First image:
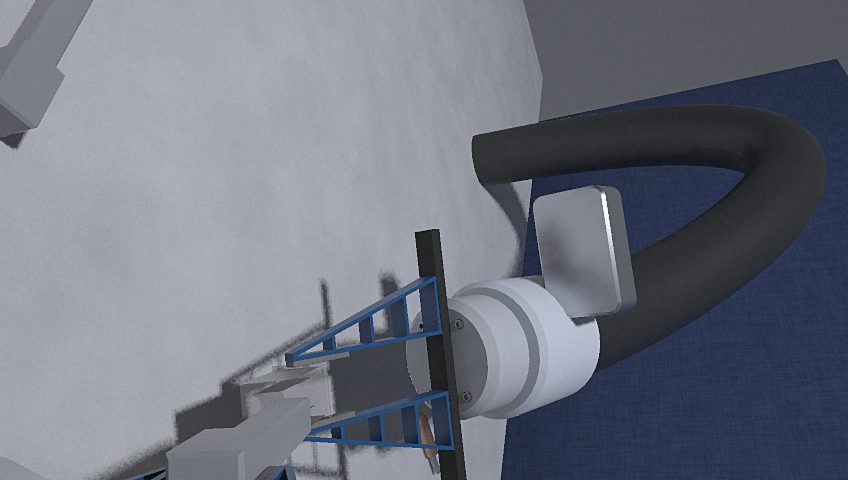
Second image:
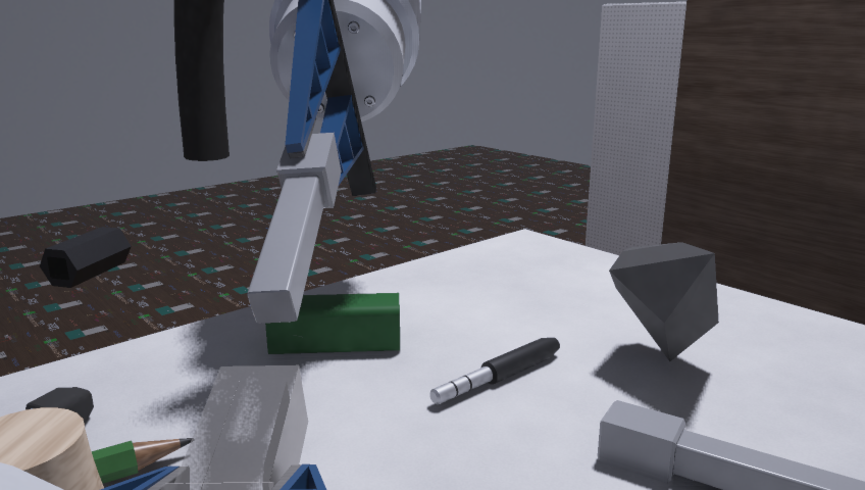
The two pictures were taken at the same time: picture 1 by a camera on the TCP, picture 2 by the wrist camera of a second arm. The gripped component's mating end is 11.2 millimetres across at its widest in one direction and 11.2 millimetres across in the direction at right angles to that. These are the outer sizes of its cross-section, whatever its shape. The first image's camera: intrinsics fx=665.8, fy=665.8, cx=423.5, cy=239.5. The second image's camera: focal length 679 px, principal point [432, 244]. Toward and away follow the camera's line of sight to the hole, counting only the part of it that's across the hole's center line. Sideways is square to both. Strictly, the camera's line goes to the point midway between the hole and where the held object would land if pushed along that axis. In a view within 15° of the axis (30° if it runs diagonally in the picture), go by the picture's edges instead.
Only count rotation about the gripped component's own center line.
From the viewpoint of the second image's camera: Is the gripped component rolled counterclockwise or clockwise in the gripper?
Clockwise
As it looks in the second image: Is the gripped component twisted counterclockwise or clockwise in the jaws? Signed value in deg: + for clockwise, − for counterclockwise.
4
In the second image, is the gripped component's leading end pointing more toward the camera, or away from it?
Toward
